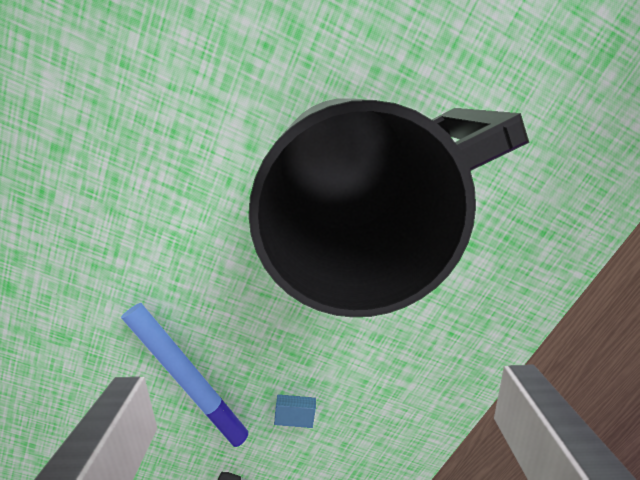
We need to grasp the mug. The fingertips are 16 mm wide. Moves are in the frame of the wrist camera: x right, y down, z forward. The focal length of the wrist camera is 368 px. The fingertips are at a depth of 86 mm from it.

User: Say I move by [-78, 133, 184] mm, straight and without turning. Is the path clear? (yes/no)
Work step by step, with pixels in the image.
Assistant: Path of the gripper's tip: [324, 397] to [214, 471]
Height above the table: 167 mm to 43 mm
Nothing is in the way.
Answer: yes

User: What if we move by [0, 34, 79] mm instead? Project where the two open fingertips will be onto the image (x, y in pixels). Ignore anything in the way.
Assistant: [232, 399] and [412, 394]

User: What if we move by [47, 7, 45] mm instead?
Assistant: [342, 365] and [569, 358]
